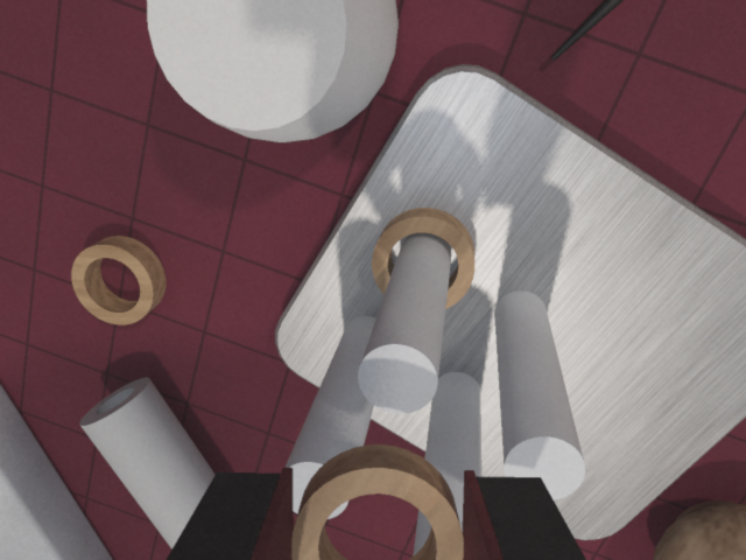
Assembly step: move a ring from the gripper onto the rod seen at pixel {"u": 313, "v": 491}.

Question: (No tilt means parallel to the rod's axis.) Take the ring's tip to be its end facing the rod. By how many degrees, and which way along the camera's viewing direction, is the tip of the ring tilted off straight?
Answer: 15° away from the camera

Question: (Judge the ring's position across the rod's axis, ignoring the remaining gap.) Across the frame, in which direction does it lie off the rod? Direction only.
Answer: right

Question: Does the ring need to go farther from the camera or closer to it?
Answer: Farther from the camera, by 7 mm.

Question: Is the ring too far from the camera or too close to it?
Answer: Too close to the camera, by 7 mm.

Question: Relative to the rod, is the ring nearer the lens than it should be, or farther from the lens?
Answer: Nearer

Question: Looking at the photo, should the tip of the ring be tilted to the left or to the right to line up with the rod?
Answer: To the right.

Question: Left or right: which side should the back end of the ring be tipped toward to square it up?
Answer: Left
